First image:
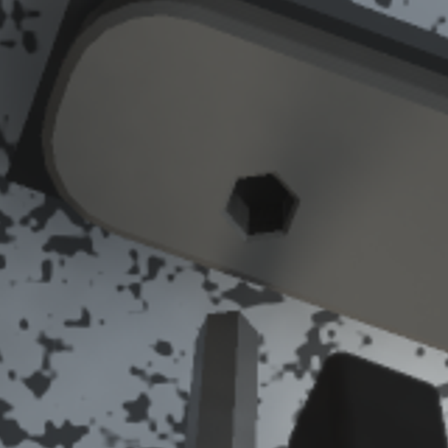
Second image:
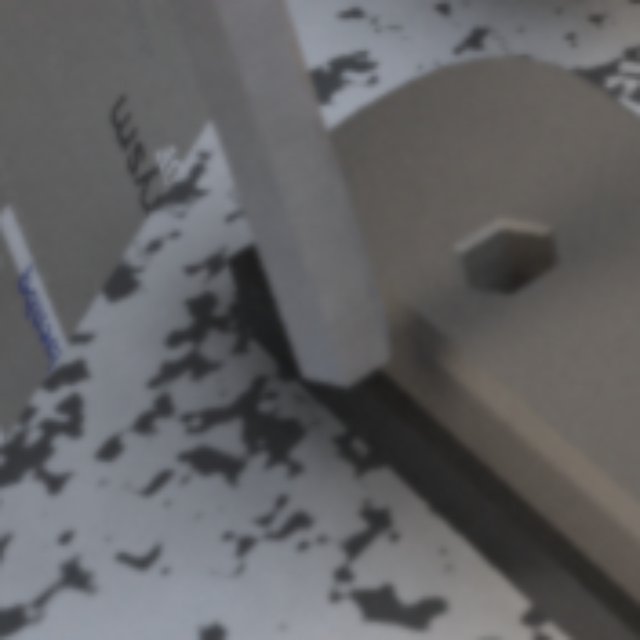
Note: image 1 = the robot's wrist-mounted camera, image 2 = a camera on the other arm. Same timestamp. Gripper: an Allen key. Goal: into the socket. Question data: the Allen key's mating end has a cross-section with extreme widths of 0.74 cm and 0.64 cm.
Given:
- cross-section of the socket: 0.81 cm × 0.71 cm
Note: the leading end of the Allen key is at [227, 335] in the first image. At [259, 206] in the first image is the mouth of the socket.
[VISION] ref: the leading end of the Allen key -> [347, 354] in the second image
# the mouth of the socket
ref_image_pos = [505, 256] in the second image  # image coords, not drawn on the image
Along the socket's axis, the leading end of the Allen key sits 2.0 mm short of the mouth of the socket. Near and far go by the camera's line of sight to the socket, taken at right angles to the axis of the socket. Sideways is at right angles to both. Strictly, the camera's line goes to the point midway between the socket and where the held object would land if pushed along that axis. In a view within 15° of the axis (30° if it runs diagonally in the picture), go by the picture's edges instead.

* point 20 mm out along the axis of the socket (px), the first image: [255, 279]
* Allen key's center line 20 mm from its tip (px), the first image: [221, 426]
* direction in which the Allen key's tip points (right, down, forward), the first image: [0.00, -0.29, 0.96]
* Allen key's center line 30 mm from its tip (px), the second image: [248, 60]
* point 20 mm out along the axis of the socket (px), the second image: [460, 66]
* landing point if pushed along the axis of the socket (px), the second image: [353, 372]
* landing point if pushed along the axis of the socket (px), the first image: [227, 327]
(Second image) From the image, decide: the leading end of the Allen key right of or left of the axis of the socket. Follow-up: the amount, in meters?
left, 0.0134 m
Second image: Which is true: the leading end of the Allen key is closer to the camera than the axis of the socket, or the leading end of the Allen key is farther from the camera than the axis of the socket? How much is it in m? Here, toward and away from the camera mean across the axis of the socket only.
closer, 0.0079 m
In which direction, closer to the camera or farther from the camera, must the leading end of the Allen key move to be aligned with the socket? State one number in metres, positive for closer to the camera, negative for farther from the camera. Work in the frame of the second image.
-0.0079
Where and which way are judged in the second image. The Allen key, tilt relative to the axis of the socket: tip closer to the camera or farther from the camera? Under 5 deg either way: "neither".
neither
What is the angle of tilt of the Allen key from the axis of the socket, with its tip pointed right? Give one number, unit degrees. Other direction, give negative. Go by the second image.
1
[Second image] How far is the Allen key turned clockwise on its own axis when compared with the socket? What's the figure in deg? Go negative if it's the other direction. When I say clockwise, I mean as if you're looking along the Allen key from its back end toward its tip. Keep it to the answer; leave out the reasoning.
2
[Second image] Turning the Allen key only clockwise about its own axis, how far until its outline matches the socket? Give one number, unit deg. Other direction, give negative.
-2
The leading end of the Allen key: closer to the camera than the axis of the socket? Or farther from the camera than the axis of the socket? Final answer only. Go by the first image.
farther
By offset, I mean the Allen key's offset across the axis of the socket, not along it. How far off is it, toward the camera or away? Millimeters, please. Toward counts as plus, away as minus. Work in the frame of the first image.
-15.3 mm
